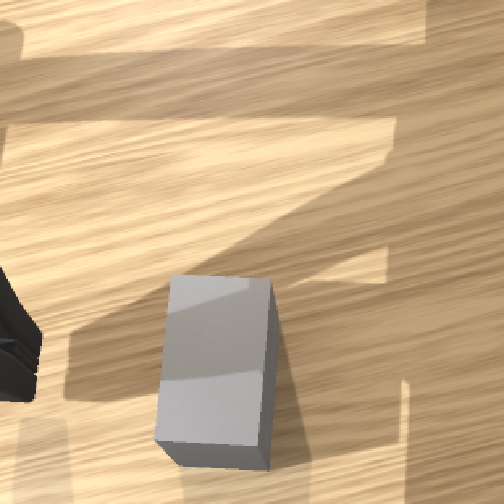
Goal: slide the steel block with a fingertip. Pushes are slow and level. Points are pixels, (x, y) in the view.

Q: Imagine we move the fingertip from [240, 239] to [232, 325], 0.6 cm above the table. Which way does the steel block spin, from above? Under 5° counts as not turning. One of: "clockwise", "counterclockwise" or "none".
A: none
